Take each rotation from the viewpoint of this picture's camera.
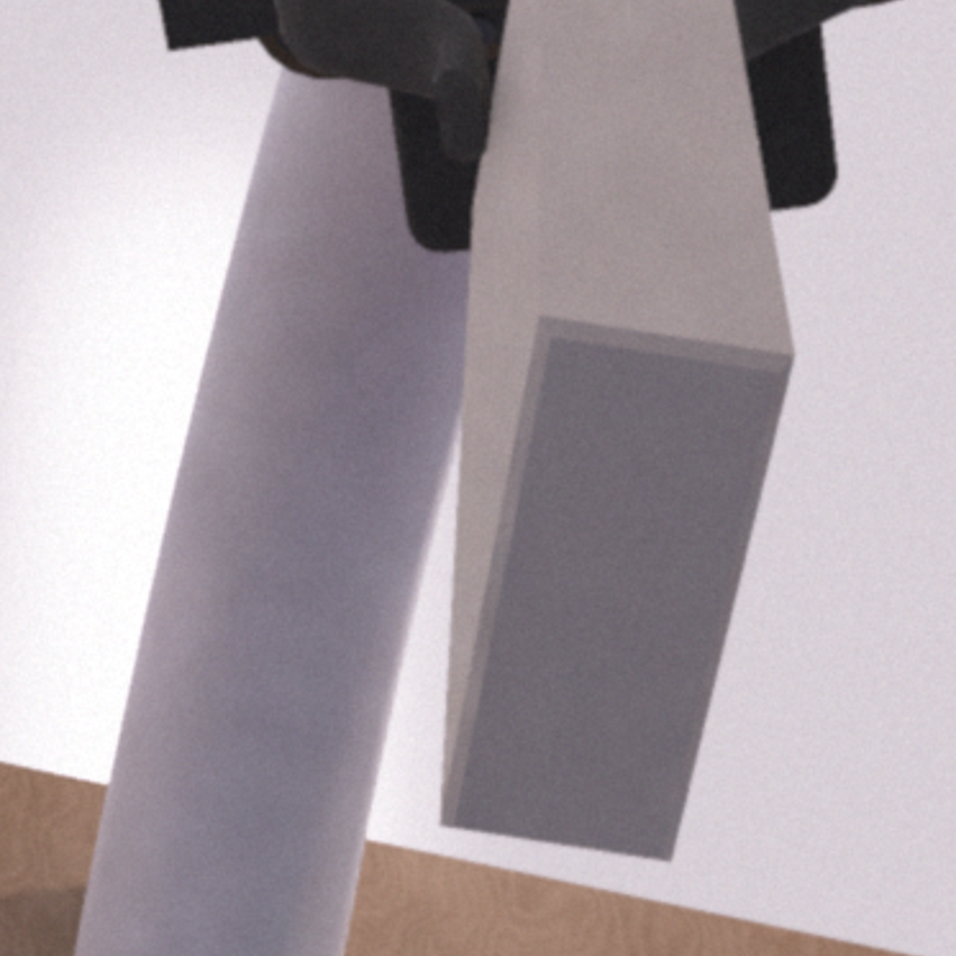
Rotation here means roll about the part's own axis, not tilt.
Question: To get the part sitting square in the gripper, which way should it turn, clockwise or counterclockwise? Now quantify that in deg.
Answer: counterclockwise, 18°
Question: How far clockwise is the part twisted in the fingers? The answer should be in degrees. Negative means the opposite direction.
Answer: 18
